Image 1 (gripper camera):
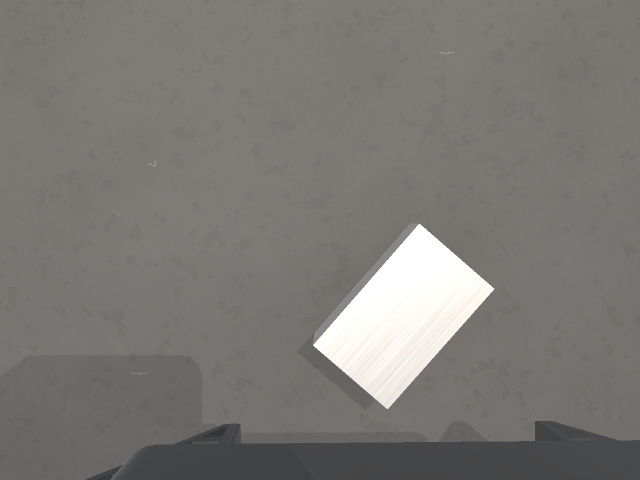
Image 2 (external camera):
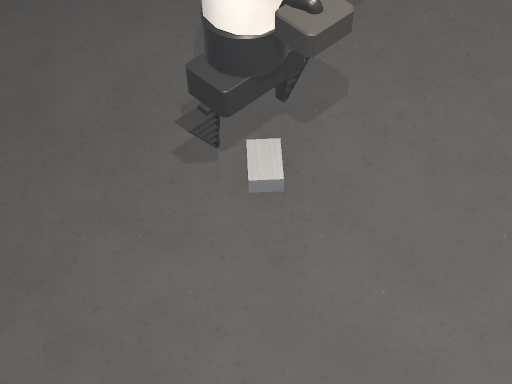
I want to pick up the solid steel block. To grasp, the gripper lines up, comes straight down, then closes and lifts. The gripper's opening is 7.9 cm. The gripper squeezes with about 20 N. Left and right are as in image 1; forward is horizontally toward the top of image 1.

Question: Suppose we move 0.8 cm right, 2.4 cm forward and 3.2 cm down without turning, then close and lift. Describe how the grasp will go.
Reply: It's held firmly, and lifts cleanly.

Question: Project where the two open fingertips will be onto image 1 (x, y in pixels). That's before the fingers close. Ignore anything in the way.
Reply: (280, 327) and (514, 324)

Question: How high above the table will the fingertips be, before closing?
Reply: 0.7 cm
